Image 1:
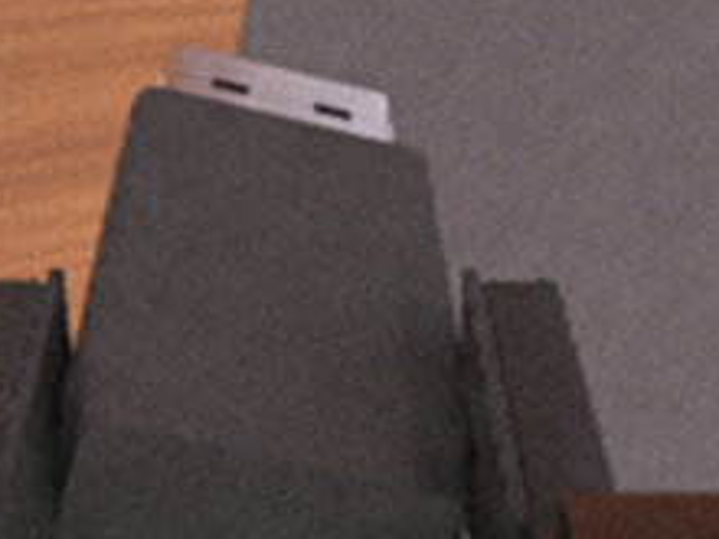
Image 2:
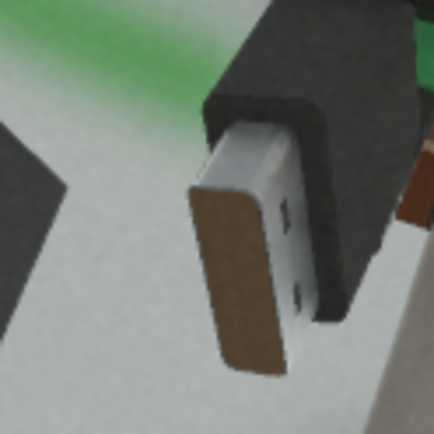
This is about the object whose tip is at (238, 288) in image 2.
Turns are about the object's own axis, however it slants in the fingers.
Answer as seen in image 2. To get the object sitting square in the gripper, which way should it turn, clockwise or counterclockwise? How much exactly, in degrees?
Clockwise, 17°
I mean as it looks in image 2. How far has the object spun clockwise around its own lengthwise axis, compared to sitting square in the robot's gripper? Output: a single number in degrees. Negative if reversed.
-17
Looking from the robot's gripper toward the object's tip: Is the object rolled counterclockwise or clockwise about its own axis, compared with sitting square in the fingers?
Clockwise
